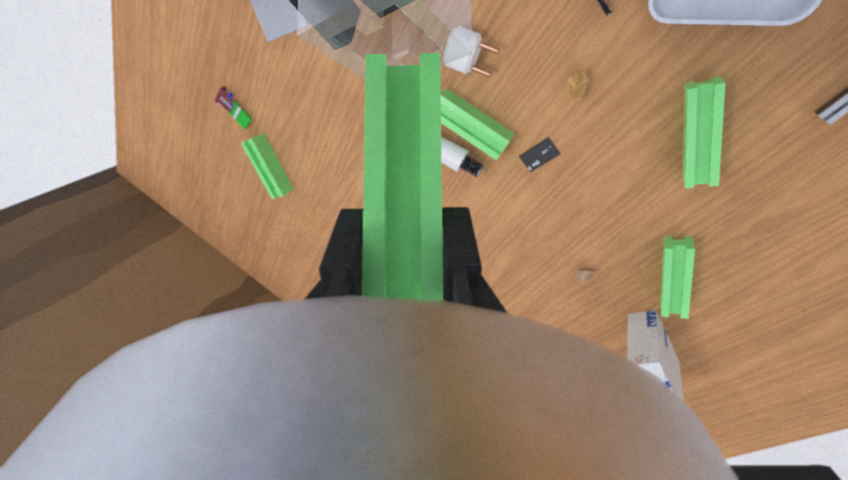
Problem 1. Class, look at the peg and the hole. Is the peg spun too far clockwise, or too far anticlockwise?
clockwise
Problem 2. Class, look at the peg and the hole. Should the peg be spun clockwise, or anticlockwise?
anticlockwise
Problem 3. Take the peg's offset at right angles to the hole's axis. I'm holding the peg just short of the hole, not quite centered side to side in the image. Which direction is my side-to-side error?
Rightward.
